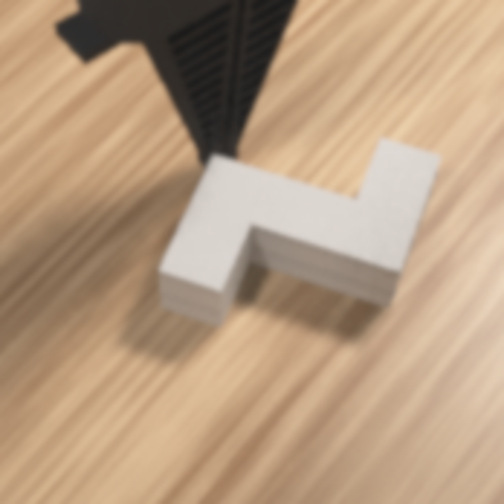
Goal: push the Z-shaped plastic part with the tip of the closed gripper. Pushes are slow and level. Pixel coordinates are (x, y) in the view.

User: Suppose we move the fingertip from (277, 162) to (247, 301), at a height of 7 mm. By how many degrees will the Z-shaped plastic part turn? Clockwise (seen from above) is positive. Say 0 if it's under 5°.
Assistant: -57

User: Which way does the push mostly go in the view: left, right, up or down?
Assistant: down
